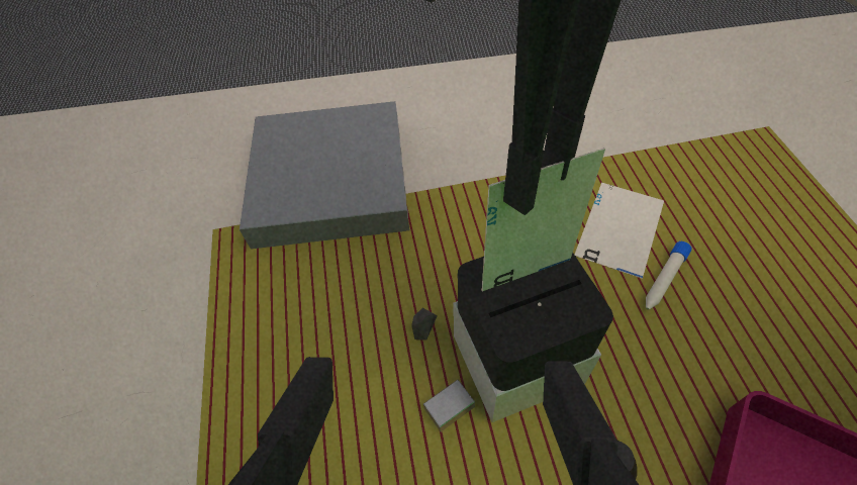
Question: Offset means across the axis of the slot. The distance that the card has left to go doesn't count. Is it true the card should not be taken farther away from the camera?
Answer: Yes

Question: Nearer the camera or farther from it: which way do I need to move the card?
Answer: Nearer the camera.

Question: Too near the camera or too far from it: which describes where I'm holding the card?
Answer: Too far from it.

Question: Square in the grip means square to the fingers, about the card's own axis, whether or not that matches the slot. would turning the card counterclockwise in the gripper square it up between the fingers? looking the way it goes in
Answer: yes

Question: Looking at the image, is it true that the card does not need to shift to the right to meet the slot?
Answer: No

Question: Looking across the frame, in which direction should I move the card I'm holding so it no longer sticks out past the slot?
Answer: To the right.

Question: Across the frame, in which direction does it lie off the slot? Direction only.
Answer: left
